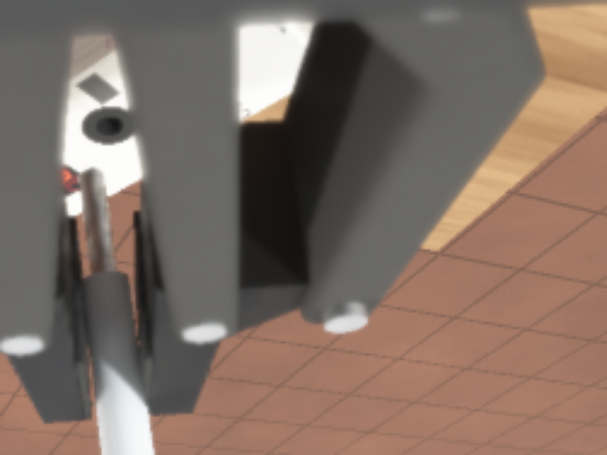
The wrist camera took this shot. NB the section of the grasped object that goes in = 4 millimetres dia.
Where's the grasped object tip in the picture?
(90, 171)
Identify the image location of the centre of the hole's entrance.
(109, 125)
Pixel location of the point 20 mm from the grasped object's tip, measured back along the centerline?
(106, 292)
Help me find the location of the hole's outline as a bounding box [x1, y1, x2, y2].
[95, 116, 123, 135]
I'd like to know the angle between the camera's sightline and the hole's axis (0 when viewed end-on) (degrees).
49
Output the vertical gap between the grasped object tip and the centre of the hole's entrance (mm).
7.8
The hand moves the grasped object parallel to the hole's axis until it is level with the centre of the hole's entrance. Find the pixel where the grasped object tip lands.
(88, 132)
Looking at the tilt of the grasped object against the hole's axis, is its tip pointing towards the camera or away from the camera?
towards
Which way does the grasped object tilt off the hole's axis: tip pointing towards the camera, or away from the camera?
towards
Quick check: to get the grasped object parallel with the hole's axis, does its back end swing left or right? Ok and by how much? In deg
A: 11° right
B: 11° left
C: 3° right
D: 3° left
D
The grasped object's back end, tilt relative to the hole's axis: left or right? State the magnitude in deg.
3° right
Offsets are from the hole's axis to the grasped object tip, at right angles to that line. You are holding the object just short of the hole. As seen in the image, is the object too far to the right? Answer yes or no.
No
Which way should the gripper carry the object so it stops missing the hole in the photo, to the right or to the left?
It should carry it to the right.
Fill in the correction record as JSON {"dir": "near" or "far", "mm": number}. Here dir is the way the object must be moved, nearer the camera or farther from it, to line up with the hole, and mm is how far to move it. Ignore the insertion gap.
{"dir": "near", "mm": 1.2}
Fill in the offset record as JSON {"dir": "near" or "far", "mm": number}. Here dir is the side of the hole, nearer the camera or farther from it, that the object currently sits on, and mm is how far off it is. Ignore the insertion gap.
{"dir": "far", "mm": 1.2}
